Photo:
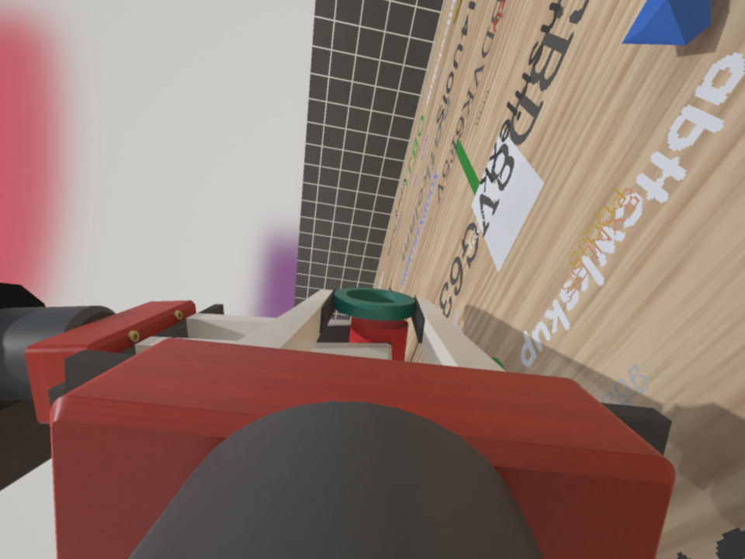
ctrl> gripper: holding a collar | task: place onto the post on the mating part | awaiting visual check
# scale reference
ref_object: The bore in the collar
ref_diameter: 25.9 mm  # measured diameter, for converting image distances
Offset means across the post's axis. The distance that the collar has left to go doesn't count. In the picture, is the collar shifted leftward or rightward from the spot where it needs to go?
It's shifted leftward.
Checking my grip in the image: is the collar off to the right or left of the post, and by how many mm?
Left, 3.4 mm
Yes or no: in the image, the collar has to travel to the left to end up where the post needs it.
No
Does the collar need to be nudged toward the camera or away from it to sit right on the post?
Toward it
